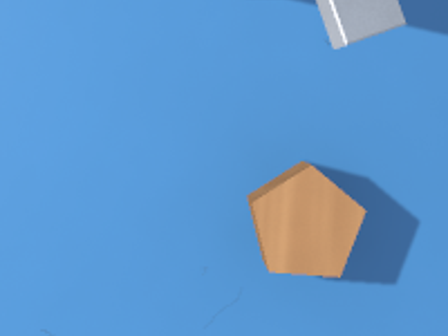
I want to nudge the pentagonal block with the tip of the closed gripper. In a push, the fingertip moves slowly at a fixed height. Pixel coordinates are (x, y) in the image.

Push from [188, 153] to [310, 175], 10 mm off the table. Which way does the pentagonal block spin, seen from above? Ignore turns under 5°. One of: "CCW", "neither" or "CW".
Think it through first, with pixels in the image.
In the image, it goes mostly right.
The center of mass is at [303, 221].
The push's line passes above the center of mass.
Pushing right, above the center of mass, turns it clockwise.
Answer: CW
